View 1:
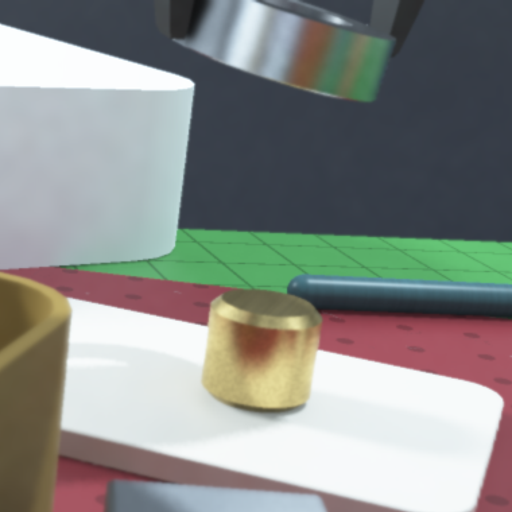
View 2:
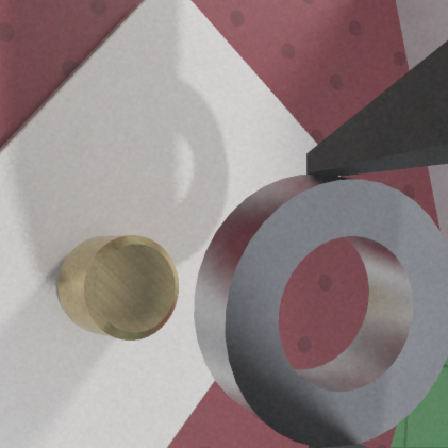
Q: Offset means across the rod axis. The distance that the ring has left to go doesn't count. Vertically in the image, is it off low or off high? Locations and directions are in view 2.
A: High
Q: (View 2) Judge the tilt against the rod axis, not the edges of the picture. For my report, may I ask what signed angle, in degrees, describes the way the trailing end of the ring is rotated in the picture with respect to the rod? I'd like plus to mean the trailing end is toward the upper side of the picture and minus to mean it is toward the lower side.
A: -9°
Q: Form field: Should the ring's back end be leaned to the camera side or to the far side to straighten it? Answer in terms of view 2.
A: The back end should be leaned 4° to the far side.
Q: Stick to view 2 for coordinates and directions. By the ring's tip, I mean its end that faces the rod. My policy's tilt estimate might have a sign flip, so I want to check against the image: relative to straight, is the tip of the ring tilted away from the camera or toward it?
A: The tip is tilted away from the camera.
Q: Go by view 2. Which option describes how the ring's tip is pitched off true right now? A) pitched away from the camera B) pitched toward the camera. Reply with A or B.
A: A
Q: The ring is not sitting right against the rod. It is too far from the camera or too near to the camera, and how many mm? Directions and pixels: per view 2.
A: Too far from the camera, by 12.2 mm.
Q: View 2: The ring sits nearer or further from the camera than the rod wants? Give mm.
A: Further, 12.2 mm.
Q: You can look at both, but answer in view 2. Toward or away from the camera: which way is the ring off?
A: Away from the camera
